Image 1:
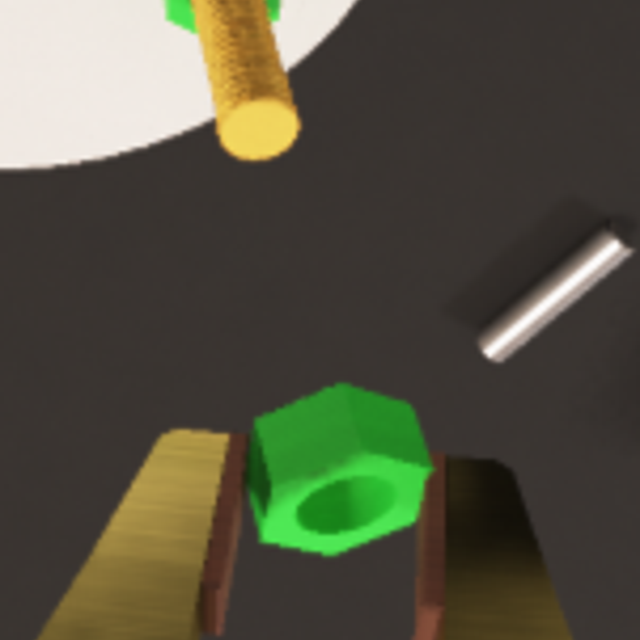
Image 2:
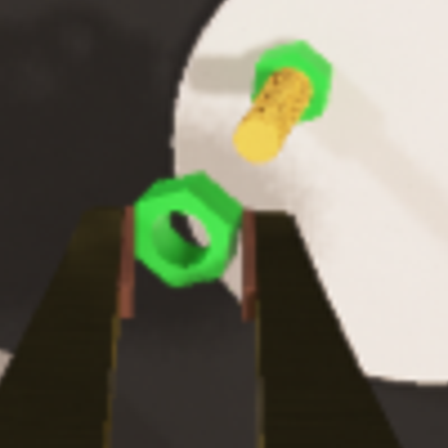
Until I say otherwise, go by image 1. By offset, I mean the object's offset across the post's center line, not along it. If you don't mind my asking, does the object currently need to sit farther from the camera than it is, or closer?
closer
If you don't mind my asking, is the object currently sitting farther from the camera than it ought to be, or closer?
farther
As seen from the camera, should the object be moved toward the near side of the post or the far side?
near
